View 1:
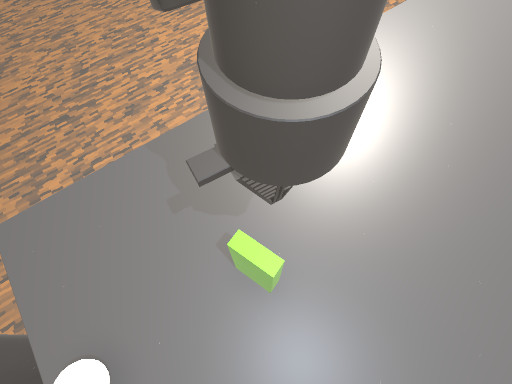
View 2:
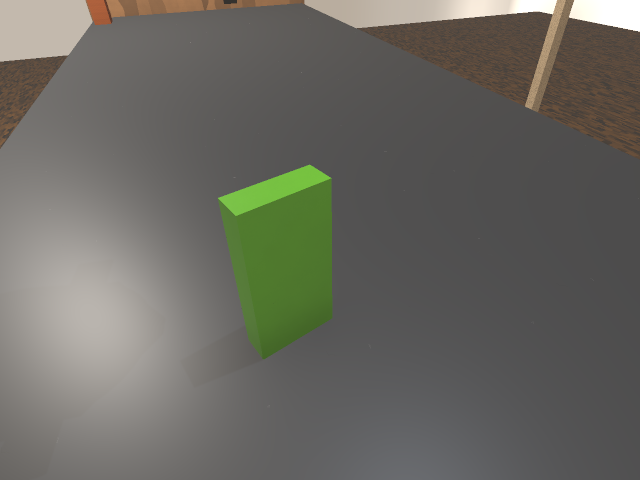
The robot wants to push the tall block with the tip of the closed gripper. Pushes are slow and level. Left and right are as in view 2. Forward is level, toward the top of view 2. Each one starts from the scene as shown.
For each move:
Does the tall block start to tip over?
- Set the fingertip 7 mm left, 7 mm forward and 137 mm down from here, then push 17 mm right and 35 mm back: Yes
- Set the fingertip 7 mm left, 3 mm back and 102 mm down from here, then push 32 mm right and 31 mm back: Yes
